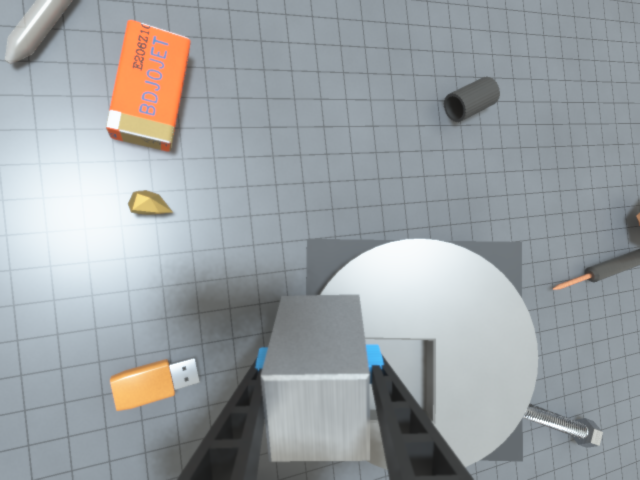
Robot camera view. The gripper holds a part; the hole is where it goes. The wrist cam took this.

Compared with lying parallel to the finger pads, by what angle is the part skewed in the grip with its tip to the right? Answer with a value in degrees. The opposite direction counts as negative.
2.7
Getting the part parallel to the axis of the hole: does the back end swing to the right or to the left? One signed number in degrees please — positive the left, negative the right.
-0.9
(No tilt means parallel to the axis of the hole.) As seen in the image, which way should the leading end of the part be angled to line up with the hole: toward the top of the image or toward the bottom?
bottom
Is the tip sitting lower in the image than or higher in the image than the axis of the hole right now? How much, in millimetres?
Higher, 26.4 mm
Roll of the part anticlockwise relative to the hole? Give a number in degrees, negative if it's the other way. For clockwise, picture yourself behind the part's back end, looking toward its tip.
2.7
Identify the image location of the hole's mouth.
[393, 380]
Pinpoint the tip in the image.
[321, 328]
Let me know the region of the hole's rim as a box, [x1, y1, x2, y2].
[352, 339, 434, 422]
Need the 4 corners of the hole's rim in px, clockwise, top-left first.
[353, 339], [434, 340], [433, 422], [352, 420]
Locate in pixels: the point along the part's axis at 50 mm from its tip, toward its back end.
[318, 395]
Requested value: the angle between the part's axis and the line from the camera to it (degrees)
29.6°
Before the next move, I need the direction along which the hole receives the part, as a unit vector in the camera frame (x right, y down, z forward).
[0.02, 0.04, 1.00]
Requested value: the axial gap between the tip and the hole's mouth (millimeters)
6.6 mm
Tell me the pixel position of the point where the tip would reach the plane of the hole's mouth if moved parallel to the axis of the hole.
[322, 326]
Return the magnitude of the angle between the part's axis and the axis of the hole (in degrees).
20.6°
